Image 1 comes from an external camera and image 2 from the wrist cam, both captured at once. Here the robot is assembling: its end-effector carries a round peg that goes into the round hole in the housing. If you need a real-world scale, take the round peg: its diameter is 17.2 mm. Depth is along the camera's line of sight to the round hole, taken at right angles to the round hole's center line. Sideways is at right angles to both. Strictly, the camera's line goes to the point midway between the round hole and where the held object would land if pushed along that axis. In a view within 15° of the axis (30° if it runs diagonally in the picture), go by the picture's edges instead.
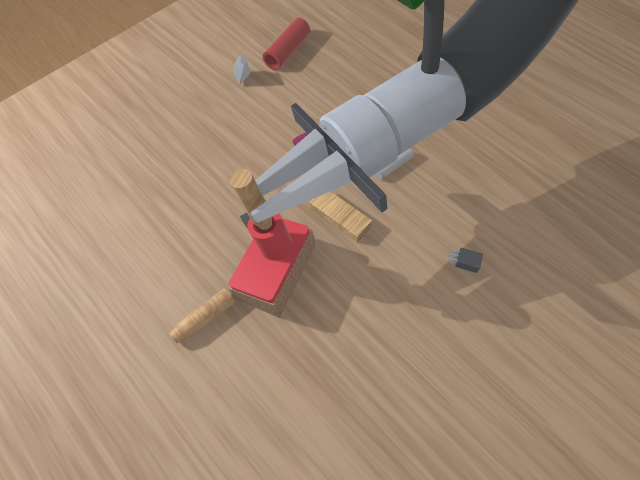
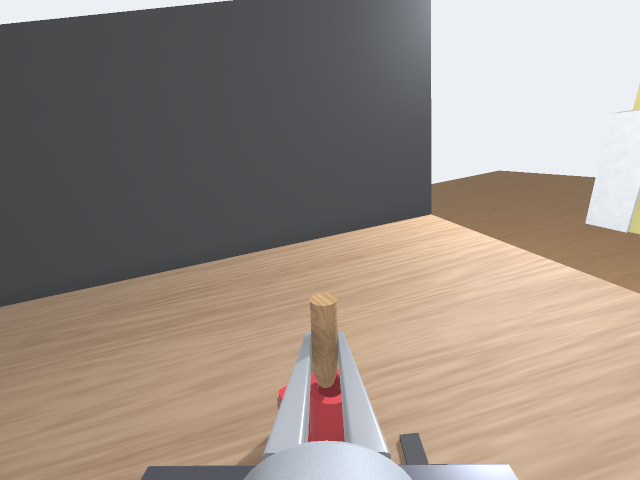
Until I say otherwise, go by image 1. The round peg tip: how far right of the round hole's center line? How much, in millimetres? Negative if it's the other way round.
0

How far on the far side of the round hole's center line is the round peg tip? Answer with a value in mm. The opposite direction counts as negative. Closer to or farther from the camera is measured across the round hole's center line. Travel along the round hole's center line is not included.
-3

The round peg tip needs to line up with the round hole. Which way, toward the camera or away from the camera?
away

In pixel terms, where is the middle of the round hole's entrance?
[264, 223]

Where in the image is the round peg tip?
[265, 223]

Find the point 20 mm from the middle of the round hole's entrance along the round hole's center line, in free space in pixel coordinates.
[257, 210]

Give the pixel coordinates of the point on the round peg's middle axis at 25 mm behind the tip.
[256, 207]

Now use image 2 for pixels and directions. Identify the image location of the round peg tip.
[325, 381]

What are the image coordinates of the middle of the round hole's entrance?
[330, 384]

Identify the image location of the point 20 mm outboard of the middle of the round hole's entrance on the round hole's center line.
[329, 360]

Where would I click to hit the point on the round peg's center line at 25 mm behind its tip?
[324, 350]

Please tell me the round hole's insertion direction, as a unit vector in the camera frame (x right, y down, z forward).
[0.02, 0.96, 0.27]

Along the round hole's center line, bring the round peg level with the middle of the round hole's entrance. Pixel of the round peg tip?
[325, 384]

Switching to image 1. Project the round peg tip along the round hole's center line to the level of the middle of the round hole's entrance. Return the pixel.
[266, 225]

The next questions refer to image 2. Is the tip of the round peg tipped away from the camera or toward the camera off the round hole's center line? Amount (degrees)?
toward, 0.9 deg

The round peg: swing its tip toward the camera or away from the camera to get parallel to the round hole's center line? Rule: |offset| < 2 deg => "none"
none

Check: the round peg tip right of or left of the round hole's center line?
left

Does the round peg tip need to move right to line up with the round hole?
yes
